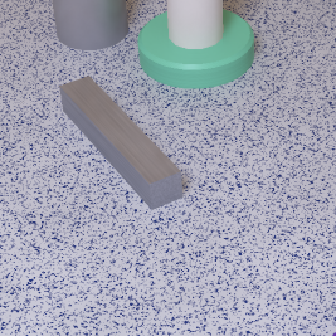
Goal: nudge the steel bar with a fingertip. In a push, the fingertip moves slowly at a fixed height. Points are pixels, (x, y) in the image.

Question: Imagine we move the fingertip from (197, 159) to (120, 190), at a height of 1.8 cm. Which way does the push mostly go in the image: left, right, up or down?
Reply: left

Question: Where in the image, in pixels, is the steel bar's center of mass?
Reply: (118, 139)

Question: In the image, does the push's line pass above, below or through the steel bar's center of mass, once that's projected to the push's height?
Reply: Below it

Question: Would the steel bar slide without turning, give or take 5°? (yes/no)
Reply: no
